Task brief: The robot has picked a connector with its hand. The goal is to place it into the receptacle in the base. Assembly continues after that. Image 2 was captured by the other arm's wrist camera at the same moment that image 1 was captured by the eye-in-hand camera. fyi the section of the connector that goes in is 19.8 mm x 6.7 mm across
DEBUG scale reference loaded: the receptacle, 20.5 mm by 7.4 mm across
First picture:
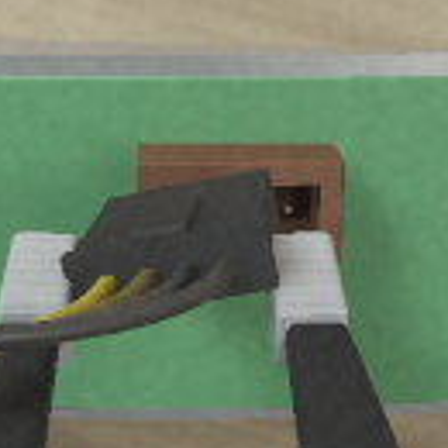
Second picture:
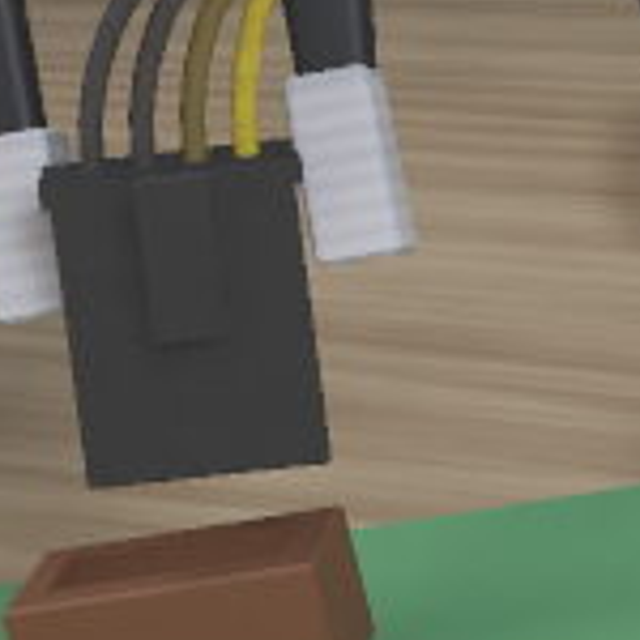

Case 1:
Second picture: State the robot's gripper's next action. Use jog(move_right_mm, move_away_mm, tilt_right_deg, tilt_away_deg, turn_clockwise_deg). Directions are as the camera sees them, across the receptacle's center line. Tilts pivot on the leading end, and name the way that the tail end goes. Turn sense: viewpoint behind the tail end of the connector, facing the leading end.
jog(-4.9, 4.7, -7, 2, 13)
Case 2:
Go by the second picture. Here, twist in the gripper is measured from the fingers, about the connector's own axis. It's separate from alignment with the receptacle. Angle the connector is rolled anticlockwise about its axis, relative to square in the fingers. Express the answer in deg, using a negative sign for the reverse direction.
13
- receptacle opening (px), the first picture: (240, 213)
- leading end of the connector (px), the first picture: (194, 208)
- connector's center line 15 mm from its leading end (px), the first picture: (179, 244)
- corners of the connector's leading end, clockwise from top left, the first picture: (110, 197), (268, 166), (280, 218), (122, 248)
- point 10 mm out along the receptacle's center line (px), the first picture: (245, 236)
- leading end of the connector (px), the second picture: (209, 464)
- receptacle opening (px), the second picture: (172, 557)
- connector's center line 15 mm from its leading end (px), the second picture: (185, 283)
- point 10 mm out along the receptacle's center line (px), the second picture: (142, 440)
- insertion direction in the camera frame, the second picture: [0.25, 0.97, 0.00]
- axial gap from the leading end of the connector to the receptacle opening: 8.0 mm
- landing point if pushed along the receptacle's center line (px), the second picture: (234, 559)
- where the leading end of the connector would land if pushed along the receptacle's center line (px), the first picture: (193, 191)
